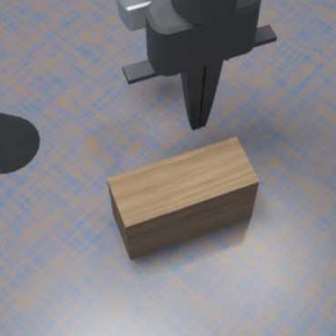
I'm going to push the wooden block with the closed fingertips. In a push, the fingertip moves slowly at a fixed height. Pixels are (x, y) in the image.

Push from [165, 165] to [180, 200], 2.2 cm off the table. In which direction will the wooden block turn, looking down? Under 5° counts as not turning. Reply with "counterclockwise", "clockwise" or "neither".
neither
